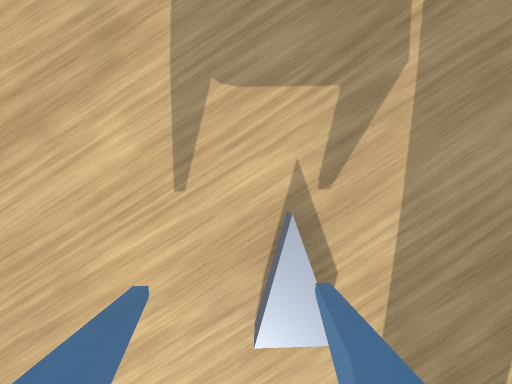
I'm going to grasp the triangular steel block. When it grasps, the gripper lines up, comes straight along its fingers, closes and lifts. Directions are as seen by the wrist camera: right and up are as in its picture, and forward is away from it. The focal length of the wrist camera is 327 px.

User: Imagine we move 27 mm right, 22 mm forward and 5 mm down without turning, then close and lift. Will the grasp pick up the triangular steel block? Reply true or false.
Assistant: true
